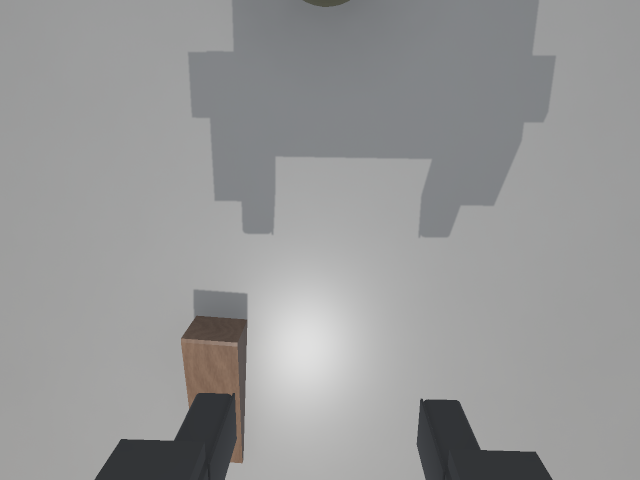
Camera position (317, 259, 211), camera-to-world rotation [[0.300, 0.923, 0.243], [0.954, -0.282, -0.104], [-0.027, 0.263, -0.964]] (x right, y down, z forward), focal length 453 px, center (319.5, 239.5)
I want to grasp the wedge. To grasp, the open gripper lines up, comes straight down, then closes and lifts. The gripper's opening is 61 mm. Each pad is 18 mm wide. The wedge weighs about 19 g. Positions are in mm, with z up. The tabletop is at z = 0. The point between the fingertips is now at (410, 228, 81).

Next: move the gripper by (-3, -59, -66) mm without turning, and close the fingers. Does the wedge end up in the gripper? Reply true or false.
true

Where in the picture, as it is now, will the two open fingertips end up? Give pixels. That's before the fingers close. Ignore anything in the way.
(148, 354) and (272, 357)

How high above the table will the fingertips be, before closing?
15 mm

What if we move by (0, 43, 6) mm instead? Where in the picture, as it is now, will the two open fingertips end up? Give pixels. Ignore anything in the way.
(358, 396) and (556, 401)

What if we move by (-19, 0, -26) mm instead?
(232, 331) and (393, 335)

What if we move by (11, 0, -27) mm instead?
(259, 395) and (412, 400)

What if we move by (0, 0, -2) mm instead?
(237, 411) and (417, 417)
